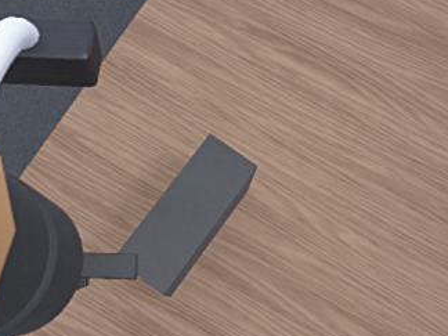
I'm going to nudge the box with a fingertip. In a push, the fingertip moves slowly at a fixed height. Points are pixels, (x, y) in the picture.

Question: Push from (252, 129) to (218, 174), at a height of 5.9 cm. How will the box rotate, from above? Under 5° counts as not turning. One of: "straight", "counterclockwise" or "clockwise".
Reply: straight
